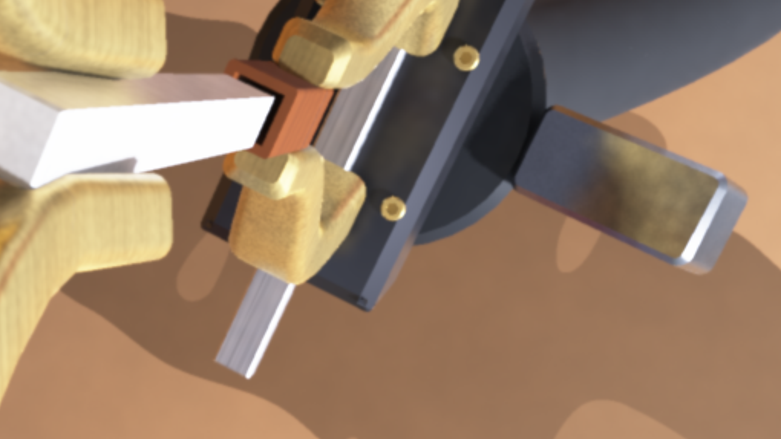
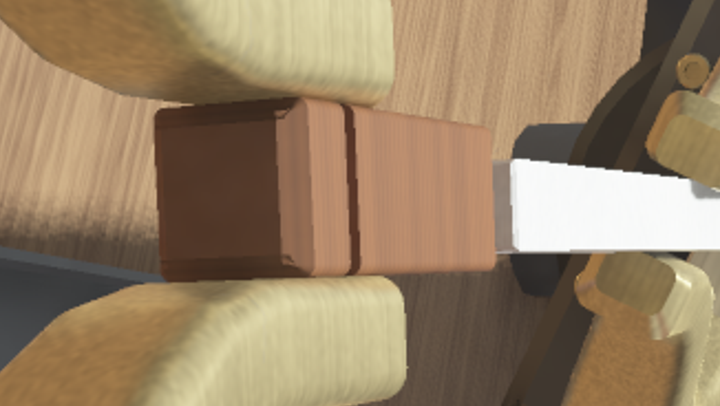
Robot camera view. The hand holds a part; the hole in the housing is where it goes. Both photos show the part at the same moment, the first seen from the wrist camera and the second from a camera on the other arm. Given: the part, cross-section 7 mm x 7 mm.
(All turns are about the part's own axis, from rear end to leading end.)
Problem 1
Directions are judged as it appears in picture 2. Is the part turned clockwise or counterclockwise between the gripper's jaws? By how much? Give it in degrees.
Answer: 27.7° counterclockwise
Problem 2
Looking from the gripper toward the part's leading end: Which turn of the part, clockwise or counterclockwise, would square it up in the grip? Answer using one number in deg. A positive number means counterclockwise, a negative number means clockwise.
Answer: 27.7
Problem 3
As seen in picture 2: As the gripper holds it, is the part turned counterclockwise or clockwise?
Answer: counterclockwise
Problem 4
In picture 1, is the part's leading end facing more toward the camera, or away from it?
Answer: away
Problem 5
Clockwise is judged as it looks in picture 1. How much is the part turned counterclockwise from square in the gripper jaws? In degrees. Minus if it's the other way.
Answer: -27.7
